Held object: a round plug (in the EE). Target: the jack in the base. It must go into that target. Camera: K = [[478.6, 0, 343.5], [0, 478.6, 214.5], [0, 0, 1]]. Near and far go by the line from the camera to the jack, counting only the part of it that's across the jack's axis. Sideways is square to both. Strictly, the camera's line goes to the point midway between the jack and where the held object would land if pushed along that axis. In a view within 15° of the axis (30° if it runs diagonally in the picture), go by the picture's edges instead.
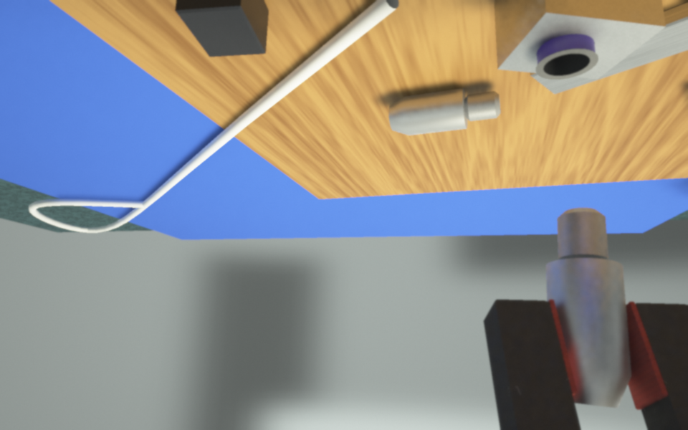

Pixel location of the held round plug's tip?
(580, 212)
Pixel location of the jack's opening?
(566, 65)
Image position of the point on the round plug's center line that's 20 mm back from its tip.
(584, 290)
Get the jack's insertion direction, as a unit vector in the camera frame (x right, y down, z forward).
[0.03, -0.97, 0.23]
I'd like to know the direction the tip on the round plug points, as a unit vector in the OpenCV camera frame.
[0.10, -0.95, 0.30]
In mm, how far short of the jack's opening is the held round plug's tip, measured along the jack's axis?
42.2 mm
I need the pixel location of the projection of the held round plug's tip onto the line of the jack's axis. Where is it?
(579, 213)
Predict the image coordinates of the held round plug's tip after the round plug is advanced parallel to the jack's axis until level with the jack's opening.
(567, 63)
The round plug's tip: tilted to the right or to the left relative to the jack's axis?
right
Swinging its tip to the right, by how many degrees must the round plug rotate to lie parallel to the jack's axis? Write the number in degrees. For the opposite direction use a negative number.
-2
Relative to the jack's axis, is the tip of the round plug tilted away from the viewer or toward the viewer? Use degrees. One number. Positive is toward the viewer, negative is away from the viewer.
-6
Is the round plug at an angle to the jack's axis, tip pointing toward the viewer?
no
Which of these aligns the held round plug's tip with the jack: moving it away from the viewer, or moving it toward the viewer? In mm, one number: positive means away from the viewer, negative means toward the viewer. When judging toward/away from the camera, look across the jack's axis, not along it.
+0.7
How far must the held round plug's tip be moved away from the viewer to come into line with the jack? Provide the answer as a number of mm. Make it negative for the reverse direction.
+0.7
